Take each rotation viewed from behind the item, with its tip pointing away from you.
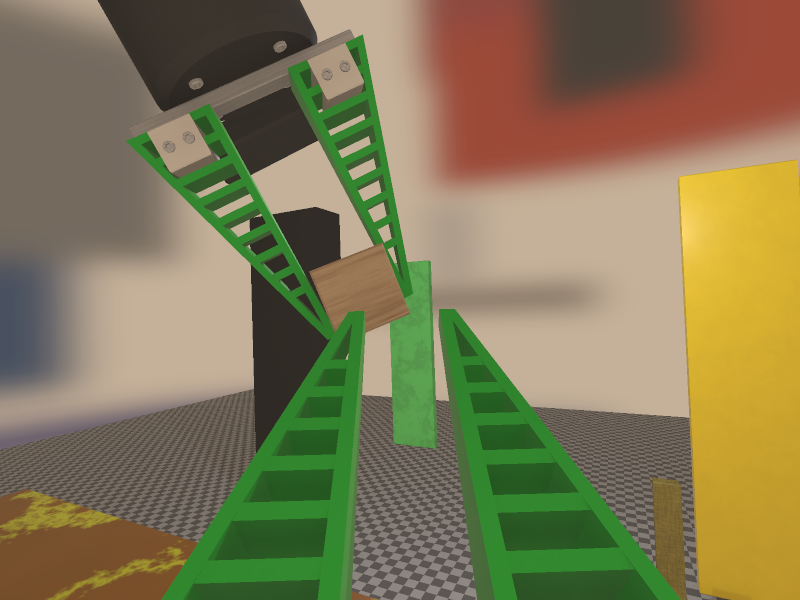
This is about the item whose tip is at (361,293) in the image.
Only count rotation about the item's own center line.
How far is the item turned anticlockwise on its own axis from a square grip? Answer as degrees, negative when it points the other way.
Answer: +5.9
